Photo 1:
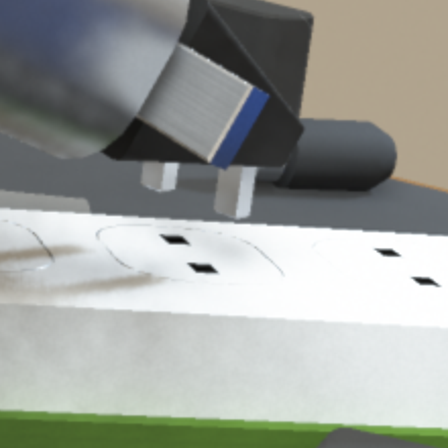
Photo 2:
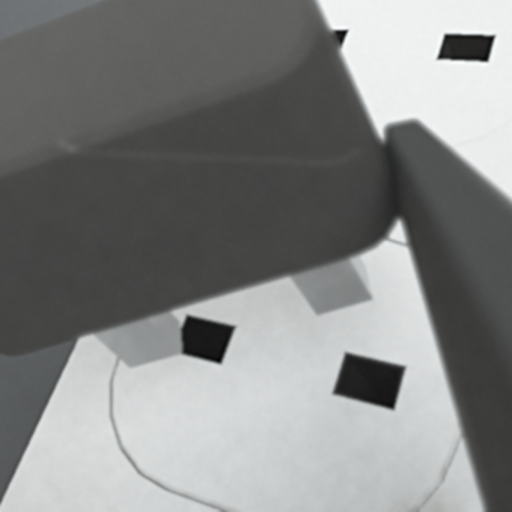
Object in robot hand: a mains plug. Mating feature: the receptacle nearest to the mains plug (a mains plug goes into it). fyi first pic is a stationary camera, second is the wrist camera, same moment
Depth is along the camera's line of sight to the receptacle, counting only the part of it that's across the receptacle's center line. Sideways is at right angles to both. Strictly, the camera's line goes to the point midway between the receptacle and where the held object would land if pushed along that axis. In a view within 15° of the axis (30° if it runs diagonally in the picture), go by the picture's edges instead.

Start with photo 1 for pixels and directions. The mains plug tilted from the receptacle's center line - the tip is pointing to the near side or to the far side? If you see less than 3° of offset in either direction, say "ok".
ok
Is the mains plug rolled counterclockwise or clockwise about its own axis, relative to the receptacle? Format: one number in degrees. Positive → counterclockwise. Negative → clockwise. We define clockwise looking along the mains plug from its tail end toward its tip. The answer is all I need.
29
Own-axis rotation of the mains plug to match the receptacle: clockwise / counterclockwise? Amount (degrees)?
29° clockwise
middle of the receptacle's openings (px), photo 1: (188, 253)
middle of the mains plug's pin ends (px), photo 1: (193, 201)
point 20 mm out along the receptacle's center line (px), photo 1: (201, 160)
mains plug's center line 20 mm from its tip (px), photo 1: (206, 107)
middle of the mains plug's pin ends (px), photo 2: (247, 320)
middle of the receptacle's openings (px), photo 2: (281, 358)
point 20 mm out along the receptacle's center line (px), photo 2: (217, 279)
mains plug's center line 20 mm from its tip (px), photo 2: (172, 228)
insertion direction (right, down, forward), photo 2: [0.38, 0.63, 0.67]
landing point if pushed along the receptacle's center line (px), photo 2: (281, 362)
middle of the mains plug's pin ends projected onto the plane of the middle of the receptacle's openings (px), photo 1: (186, 253)
